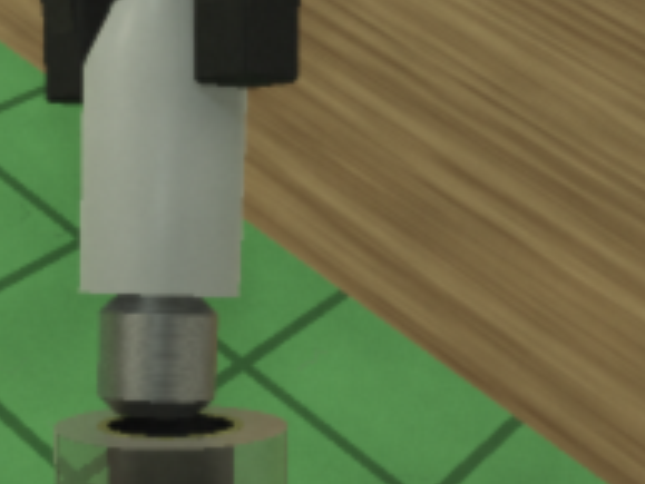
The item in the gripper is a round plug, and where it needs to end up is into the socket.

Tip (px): (155, 413)
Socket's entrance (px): (170, 424)
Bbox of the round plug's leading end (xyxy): [114, 408, 196, 418]
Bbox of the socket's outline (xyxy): [106, 413, 234, 437]
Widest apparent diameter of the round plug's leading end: 82 px
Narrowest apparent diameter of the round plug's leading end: 9 px
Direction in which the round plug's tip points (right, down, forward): [-0.03, 0.99, 0.14]
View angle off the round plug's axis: 83.8°
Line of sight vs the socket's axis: 79.1°
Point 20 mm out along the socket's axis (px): (168, 248)

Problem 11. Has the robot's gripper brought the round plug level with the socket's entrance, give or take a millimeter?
Yes
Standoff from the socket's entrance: 0.6 mm
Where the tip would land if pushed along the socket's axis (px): (155, 418)
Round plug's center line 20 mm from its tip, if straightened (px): (153, 242)

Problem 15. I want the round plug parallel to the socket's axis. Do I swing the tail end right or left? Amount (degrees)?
2.5° left

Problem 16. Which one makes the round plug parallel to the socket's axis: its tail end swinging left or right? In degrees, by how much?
2.5° left

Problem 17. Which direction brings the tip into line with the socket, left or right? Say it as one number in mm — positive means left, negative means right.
-1.7

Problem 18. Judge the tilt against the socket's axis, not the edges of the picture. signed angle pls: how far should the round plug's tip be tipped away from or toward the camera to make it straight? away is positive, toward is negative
+4.1°

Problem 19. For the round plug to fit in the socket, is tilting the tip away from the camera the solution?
Yes

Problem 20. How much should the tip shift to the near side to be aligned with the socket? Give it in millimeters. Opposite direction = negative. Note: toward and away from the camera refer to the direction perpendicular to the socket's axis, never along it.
4.4

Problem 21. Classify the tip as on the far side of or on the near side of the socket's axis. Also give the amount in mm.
4.4 mm to the far side
